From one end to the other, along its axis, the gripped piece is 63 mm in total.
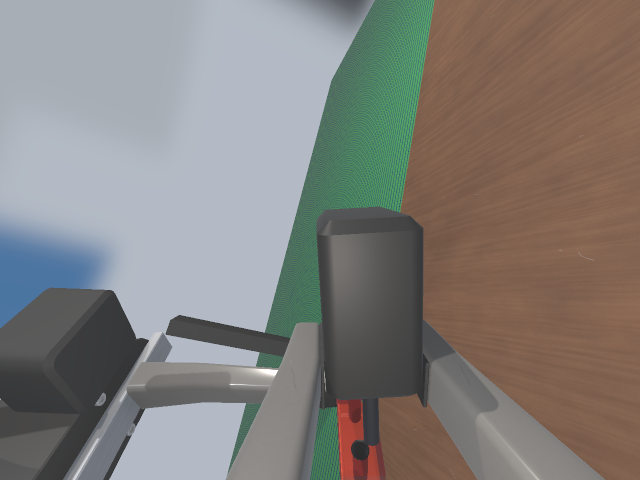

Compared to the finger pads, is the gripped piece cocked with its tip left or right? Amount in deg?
2° right
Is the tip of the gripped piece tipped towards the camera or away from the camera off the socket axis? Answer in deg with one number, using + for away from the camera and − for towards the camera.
-21
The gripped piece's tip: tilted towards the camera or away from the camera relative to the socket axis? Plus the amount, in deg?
21° towards
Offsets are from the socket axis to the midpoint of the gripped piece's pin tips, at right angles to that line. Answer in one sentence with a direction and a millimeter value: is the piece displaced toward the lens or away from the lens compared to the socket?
It is displaced 3 mm toward the lens.
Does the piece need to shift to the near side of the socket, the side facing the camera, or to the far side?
far
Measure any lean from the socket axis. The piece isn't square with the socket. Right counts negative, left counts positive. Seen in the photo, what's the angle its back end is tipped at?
2°
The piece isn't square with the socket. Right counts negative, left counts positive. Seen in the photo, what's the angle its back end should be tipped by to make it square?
-2°
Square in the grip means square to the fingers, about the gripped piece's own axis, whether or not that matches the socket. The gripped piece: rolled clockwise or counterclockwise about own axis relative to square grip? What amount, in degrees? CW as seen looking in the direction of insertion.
0°
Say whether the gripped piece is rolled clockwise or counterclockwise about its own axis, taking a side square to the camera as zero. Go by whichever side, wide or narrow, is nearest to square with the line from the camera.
counterclockwise
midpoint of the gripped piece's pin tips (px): (365, 414)
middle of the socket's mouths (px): (356, 416)
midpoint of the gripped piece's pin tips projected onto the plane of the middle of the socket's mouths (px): (365, 426)
